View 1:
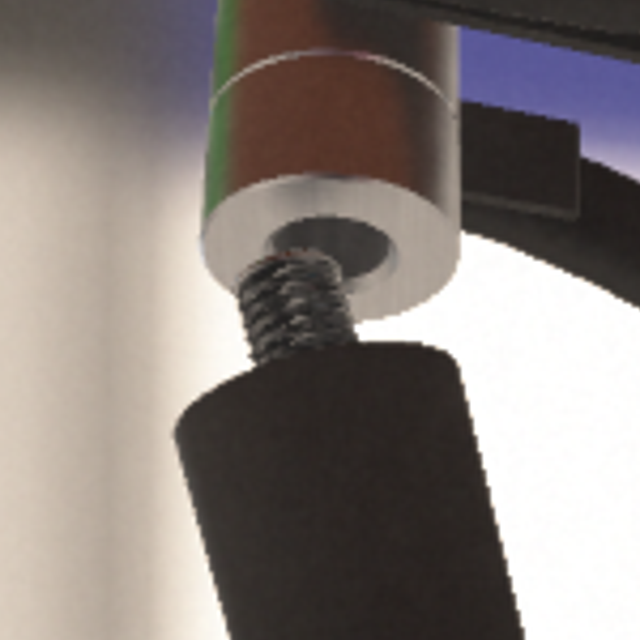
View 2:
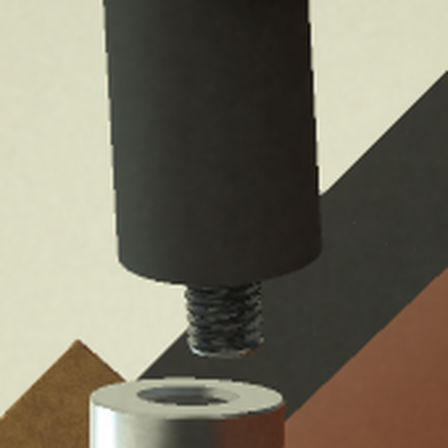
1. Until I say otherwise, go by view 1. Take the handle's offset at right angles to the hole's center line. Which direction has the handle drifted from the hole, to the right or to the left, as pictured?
It has drifted to the left.

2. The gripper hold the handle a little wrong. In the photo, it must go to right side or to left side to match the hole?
Right side

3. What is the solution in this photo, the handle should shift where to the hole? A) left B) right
B

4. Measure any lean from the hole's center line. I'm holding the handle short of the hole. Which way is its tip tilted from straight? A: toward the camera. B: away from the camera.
A

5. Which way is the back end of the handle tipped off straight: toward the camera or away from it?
The back end is tipped away from the camera.

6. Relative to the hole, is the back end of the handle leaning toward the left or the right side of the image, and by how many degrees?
Toward the right side, 15.3 degrees

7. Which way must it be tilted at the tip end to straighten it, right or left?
right

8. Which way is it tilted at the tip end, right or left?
left

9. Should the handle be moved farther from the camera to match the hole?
Yes

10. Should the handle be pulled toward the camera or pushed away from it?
pushed
